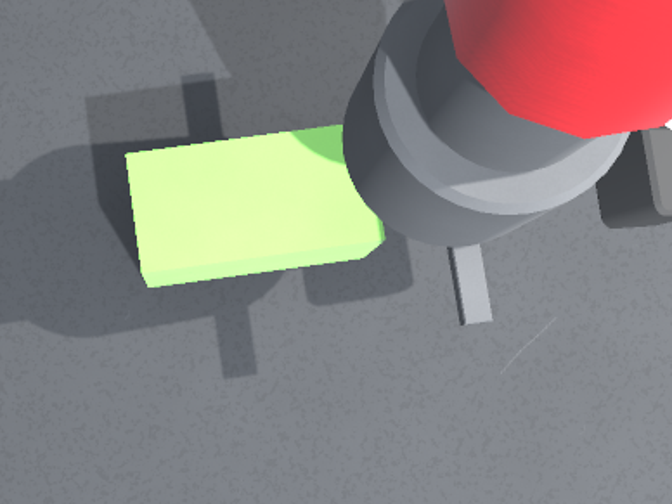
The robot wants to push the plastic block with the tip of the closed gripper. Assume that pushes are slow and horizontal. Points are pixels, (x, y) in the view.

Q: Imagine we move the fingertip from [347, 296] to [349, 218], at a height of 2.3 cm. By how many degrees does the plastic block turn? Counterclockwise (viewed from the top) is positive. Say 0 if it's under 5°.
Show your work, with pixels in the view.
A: In the view, it goes mostly up.
The center of mass is at [251, 209].
The push's line passes right of the center of mass.
Pushing up, right of the center of mass, turns it counterclockwise.
Answer: 25
